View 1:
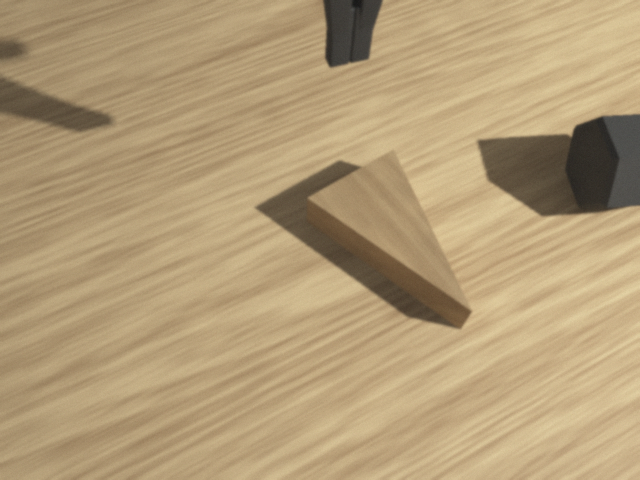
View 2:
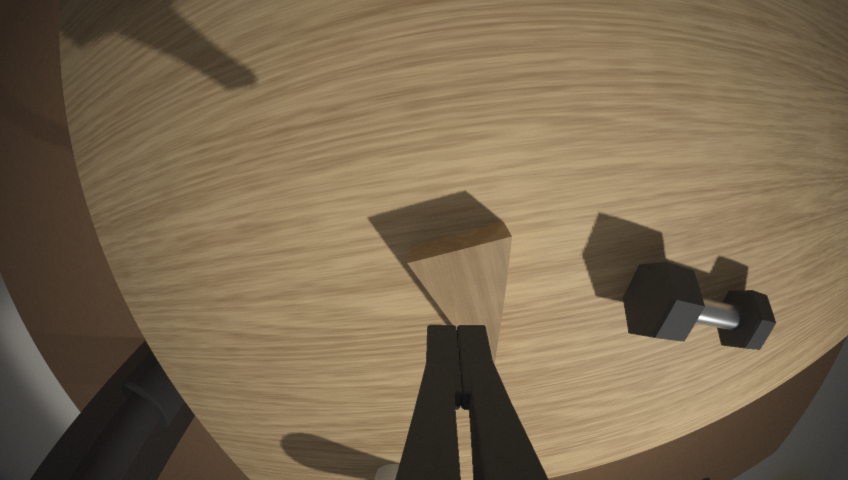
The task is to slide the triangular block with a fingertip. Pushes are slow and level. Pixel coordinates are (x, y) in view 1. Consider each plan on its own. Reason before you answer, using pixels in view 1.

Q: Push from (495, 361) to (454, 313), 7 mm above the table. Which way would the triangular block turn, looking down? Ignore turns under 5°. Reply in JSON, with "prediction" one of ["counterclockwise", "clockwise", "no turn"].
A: Center of mass: (385, 227)
Looking along the push, its line passes 1 mm right of the center of mass.
That leaves almost no lever to turn it.
Answer: {"prediction": "no turn"}

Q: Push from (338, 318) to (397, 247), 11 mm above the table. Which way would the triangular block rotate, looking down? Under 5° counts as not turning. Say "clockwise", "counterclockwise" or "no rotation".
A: Center of mass: (385, 227)
Looking along the push, its line passes 13 mm right of the center of mass.
Pushing on the right turns it counterclockwise.
Answer: counterclockwise

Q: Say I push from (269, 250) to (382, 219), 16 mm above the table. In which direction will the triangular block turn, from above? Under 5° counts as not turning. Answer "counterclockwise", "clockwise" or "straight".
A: Center of mass: (385, 227)
Looking along the push, its line passes 5 mm left of the center of mass.
Pushing on the left turns it clockwise.
Answer: clockwise

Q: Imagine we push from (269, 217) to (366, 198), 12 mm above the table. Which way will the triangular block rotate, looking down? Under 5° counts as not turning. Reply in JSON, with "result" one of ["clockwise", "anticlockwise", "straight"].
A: Center of mass: (385, 227)
Looking along the push, its line passes 25 mm left of the center of mass.
Pushing on the left turns it clockwise.
Answer: {"result": "clockwise"}

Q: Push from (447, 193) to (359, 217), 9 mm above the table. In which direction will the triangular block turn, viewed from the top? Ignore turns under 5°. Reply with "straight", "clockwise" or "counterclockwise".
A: Center of mass: (385, 227)
Looking along the push, its line passes 14 mm right of the center of mass.
Pushing on the right turns it counterclockwise.
Answer: counterclockwise
